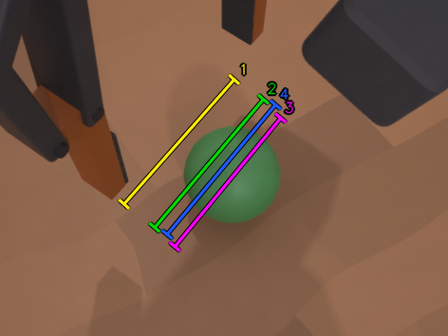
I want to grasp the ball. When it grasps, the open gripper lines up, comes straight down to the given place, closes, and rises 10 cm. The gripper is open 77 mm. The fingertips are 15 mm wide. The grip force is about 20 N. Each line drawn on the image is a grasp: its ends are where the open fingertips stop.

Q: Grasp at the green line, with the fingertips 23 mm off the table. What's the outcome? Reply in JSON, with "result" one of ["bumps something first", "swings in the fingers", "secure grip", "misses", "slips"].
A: {"result": "secure grip"}
